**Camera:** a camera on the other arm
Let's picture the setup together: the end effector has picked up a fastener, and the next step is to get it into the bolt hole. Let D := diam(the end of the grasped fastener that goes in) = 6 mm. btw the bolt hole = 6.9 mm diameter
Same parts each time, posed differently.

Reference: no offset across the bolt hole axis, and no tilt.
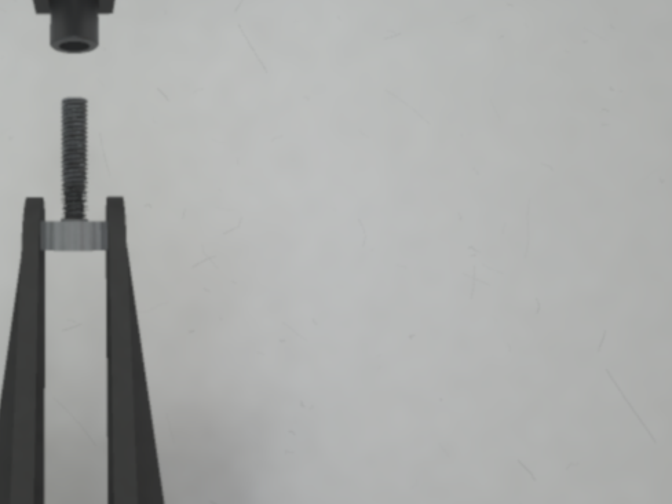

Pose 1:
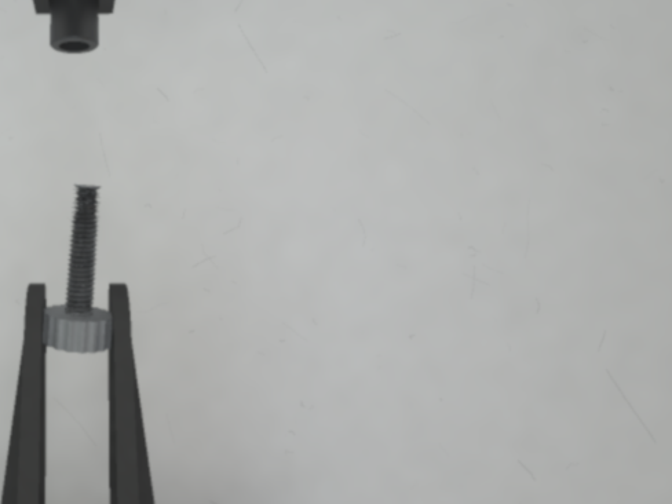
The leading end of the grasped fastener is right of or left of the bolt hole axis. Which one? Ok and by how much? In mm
2.7 mm right
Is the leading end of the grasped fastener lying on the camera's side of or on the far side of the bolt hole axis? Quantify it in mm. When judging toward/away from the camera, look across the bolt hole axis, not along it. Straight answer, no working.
0.1 mm to the camera's side
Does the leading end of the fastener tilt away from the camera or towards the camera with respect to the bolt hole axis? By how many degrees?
4.7° towards
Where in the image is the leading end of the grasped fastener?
[87, 185]
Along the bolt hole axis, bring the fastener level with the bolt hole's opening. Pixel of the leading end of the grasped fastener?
[86, 46]

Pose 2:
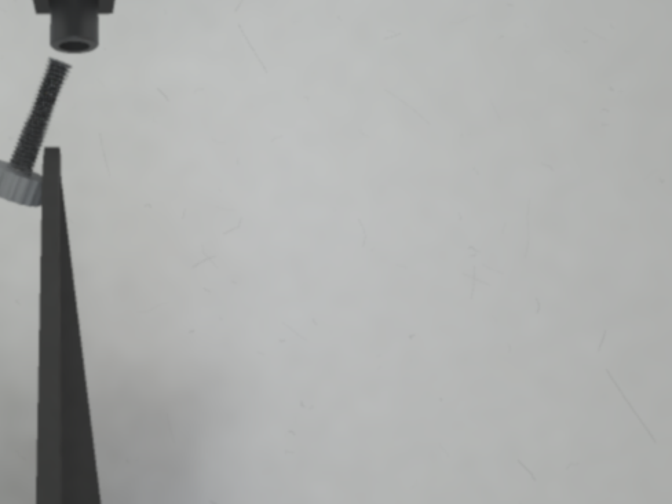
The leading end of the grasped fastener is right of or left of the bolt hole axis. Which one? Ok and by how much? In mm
3.0 mm left
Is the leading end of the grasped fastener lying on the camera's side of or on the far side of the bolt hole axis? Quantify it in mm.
0.5 mm to the far side
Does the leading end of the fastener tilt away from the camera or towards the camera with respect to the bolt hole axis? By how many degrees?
13.4° towards
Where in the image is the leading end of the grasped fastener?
[60, 61]
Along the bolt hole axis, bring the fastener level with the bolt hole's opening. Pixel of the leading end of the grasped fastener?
[60, 47]
